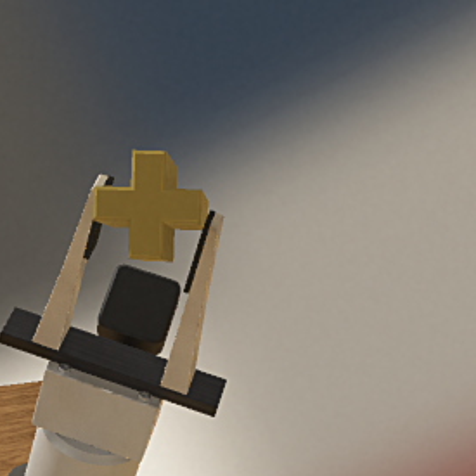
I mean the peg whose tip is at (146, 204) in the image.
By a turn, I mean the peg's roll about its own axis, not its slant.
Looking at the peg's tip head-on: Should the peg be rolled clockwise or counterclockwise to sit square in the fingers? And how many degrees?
16° clockwise

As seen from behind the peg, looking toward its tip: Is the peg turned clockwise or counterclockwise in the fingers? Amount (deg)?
16° clockwise
